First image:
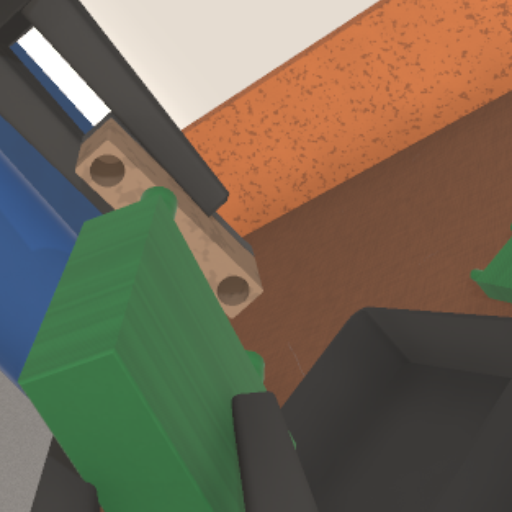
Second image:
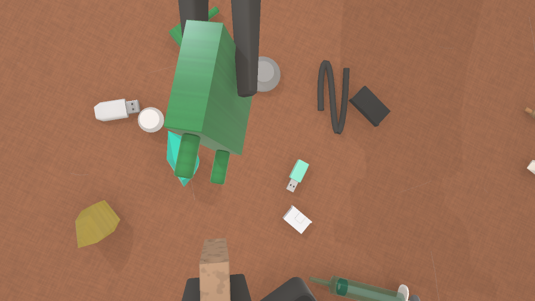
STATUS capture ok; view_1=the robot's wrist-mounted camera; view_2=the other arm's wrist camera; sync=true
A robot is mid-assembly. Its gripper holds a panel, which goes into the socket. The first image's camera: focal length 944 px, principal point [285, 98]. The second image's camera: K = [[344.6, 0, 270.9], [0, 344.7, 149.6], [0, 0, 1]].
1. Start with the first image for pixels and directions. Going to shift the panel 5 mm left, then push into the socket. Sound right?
No. Swing the panel's tail end 10° right and 8° toward the camera, pivoting on its leading end. Turn it 18° counterclockwise, as seen from its tail end. Then make that move, and slide it straight in.

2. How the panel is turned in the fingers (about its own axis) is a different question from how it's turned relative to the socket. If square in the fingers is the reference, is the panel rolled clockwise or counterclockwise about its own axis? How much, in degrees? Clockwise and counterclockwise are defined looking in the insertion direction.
23° counterclockwise
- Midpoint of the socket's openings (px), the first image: [172, 232]
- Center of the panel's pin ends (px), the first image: [205, 285]
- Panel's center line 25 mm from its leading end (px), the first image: [189, 375]
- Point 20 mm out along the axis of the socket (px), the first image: [174, 273]
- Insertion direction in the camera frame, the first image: [-0.14, -0.25, 0.96]
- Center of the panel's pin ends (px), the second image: [202, 181]
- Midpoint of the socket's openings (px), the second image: [214, 248]
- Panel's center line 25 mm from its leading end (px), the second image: [214, 121]
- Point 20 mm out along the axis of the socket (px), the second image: [213, 197]
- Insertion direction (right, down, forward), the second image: [0.04, 1.00, -0.08]
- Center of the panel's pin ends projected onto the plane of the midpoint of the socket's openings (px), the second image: [204, 247]
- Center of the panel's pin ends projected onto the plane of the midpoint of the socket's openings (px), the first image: [198, 229]

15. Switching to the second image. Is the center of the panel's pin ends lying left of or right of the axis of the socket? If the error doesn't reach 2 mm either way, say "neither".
Left

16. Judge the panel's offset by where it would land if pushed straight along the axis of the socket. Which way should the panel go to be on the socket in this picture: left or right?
right

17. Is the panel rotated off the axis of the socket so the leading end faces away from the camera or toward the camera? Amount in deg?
0°

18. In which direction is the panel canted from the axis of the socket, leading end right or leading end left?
Left
